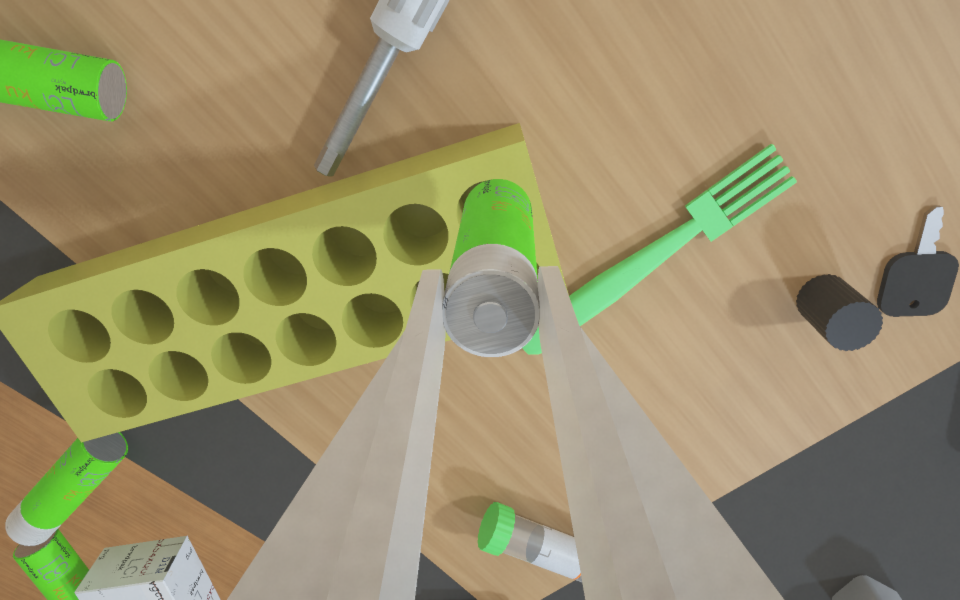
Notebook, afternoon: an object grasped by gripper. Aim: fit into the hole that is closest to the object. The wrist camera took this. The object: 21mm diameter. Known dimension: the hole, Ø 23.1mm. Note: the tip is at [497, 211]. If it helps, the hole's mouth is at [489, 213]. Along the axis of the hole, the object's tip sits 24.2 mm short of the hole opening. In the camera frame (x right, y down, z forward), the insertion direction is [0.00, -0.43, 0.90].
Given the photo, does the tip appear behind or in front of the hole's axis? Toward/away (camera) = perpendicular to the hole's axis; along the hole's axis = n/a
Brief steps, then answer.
Tip at [497, 211], hole at [489, 213]
Gap along the axis ≈ 24.2 mm
Pushed straight in, it lands at [496, 189]
Its miss has a component of 22.9 px toward the viewer
Scale that way ≈ 2.81 px/mm
Offset = 22.9 / 2.81 = 8.1 mm
So: in front

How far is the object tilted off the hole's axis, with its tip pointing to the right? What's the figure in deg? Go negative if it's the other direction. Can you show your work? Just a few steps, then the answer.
Tip at [497, 211]
50 mm back along its center line: [493, 277]
If it were straight, that would be at [502, 277]
The difference has a component of 9.3 px to the left
At about 4.19 px/mm, that's 9.3 / 4.19 = 2.2 mm
Its tail end leans asin(2.2 / 50) = 3° that way, so its tip points to the right
So: 3
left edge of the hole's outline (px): [456, 214]
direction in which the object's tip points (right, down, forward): [0.05, -0.43, 0.90]
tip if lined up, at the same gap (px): [490, 237]
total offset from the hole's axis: 8.6 mm
